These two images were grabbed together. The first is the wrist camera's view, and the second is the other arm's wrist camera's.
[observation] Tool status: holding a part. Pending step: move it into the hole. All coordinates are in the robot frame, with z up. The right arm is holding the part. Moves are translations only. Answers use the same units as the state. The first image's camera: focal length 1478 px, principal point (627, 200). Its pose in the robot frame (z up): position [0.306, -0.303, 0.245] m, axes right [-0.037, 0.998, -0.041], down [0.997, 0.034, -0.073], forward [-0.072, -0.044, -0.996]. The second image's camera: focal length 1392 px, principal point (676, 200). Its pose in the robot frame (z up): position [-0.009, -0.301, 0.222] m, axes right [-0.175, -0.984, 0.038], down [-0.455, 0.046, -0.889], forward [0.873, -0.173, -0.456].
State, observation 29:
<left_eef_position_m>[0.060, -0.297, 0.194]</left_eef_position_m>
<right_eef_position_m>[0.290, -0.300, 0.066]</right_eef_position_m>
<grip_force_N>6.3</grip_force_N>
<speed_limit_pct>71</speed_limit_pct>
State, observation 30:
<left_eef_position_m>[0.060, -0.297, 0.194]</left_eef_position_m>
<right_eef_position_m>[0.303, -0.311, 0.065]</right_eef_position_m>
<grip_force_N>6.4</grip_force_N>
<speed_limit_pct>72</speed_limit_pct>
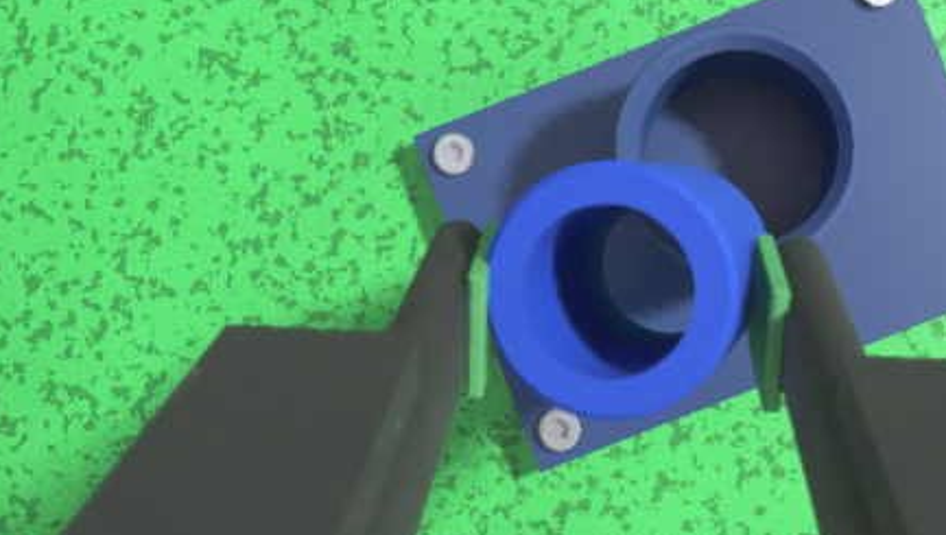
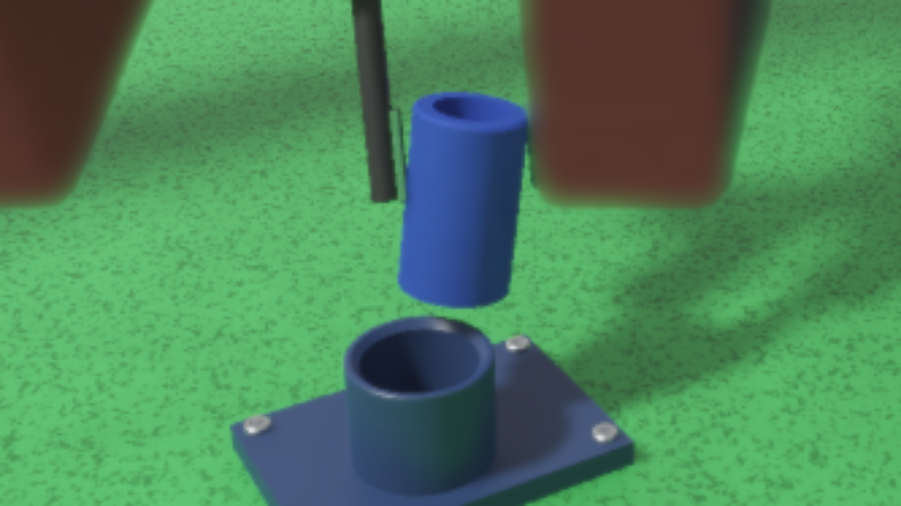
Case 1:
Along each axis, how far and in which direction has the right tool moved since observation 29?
[0.013, -0.011, -0.001]
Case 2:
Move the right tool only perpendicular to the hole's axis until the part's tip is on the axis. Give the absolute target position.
[0.285, -0.302, 0.065]
